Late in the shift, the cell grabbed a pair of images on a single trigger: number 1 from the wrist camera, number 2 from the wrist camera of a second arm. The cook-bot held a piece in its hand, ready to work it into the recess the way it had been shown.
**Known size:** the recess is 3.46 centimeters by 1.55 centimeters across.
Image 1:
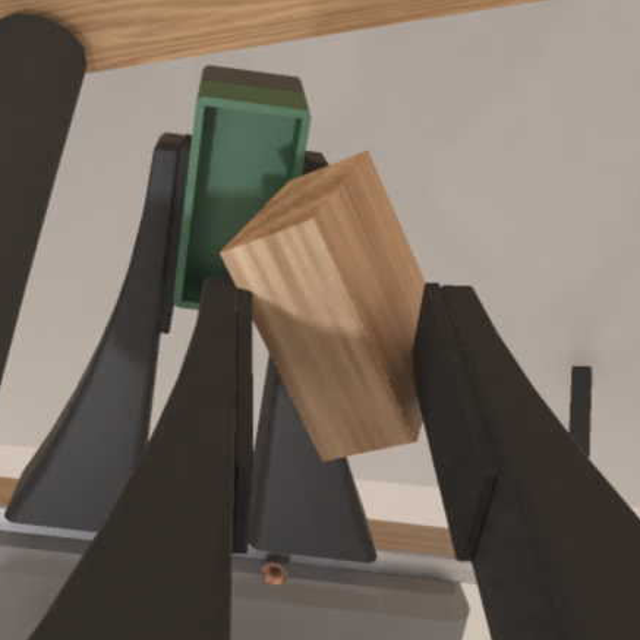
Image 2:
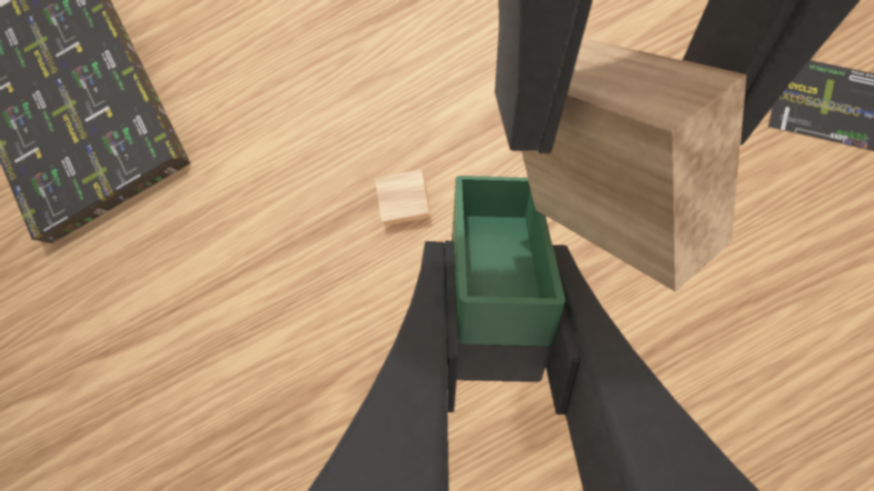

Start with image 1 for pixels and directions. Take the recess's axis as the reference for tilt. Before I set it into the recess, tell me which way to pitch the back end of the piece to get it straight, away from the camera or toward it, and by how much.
Away from the camera by 5°
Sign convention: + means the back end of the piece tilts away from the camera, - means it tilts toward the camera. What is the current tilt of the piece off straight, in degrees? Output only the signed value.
-5
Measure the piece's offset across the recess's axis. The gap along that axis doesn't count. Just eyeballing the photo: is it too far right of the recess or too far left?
It's too far right.
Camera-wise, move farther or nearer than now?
Nearer
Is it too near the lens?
No
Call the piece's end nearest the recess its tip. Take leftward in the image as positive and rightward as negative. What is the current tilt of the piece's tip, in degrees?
-19°
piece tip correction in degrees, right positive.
-19
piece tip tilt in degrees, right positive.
19
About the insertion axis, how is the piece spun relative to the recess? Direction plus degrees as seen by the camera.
CCW 35°
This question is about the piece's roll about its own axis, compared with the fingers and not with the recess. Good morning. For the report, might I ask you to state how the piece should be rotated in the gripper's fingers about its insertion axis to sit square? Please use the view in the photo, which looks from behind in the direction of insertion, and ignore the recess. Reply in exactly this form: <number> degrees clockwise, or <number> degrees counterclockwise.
29 degrees clockwise
